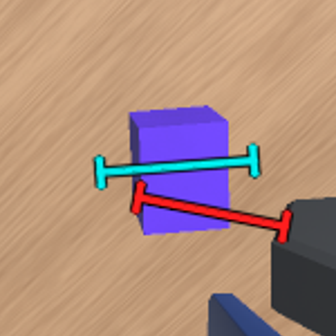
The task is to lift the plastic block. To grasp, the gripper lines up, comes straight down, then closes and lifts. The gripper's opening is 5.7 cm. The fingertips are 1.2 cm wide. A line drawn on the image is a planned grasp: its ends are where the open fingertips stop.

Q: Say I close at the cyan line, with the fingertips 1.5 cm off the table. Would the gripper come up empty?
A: No
